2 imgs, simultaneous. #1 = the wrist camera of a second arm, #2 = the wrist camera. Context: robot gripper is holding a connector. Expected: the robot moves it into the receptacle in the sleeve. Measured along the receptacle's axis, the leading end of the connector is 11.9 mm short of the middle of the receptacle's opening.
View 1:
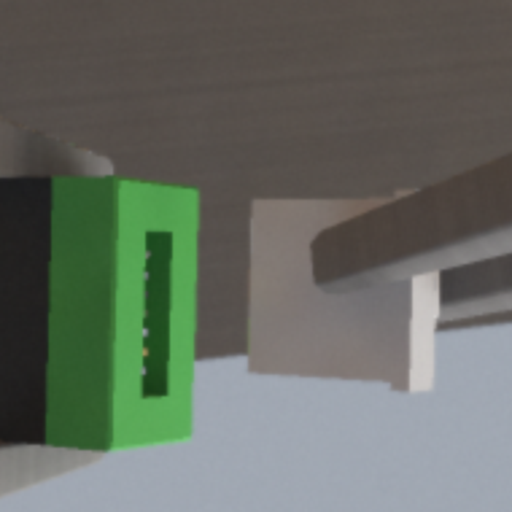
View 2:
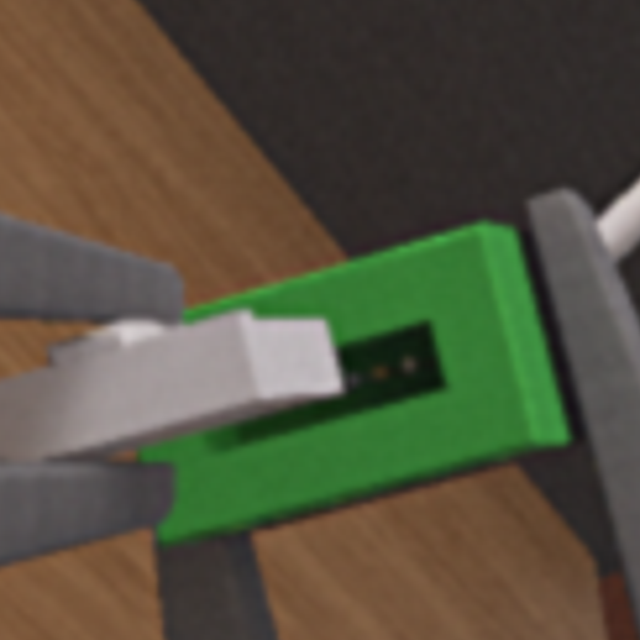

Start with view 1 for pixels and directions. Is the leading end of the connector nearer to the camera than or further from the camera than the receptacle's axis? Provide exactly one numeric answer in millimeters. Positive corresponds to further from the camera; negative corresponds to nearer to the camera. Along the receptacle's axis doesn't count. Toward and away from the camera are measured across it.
0.7
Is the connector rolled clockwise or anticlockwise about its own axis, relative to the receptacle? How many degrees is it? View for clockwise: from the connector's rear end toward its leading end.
0.0°
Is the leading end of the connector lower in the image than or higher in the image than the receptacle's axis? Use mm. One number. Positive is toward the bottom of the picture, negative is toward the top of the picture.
-3.1
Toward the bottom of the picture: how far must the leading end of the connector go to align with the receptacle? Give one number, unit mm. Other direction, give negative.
3.1
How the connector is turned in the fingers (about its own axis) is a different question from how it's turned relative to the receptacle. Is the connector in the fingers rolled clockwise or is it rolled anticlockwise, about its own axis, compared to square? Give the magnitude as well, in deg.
anticlockwise, 17.6°
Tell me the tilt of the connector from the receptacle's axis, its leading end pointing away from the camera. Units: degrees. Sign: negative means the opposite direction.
0.6
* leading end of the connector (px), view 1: [259, 286]
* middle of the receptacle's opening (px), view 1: [157, 313]
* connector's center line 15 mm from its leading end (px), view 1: [395, 290]
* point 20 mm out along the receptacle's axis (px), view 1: [327, 320]
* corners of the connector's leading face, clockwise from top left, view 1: [250, 200], [273, 202], [269, 371], [245, 373]
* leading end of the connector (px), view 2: [209, 391]
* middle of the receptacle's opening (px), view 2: [317, 388]
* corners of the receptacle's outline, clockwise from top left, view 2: [190, 387], [430, 318], [448, 389], [207, 456]
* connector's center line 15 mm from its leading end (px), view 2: [118, 396]
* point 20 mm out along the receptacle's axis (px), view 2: [212, 390]
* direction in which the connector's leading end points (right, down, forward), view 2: [0.24, -0.02, 0.97]
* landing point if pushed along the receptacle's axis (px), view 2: [272, 390]
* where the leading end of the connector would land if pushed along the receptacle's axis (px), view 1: [161, 284]
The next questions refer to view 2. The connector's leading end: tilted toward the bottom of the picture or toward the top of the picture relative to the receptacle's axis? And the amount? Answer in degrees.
up, 0.6°
